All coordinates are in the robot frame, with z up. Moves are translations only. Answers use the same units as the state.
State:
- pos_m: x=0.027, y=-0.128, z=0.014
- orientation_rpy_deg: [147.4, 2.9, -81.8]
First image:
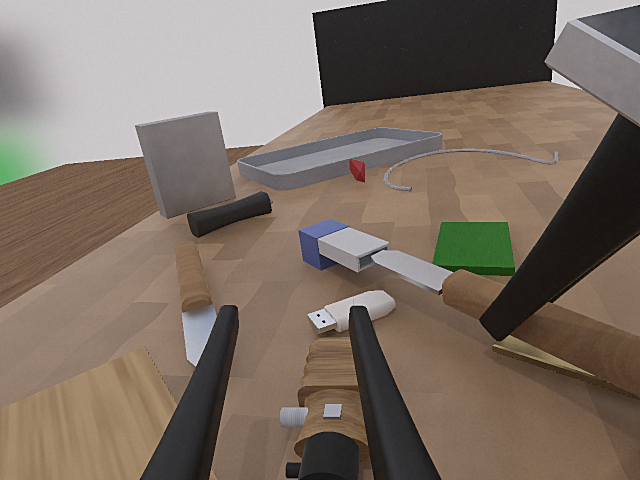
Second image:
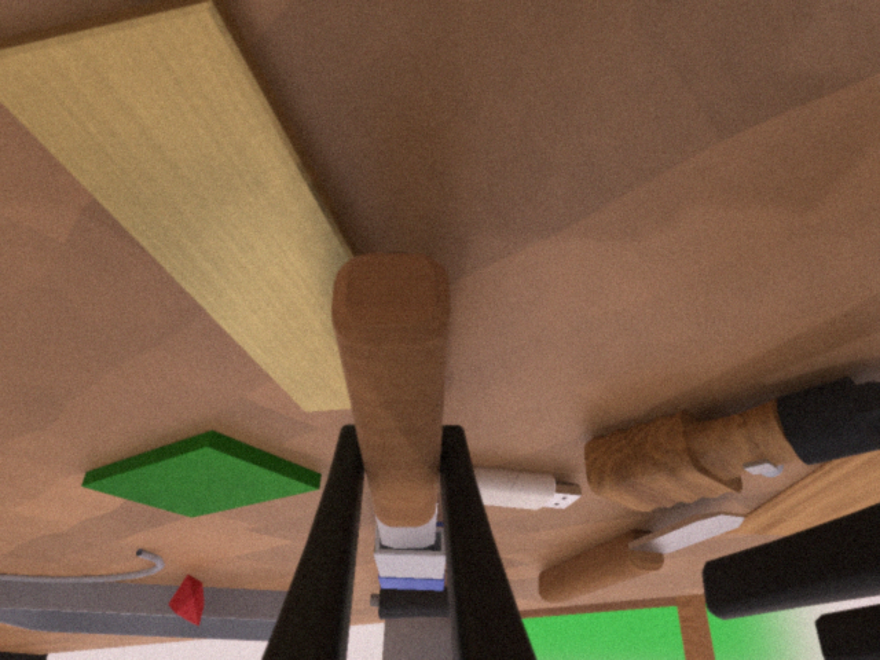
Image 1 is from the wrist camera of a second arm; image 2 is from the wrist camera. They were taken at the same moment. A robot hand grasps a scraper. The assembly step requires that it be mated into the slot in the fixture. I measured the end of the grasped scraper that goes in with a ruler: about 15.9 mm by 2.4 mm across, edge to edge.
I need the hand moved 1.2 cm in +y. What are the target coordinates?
x=0.027, y=-0.116, z=0.014
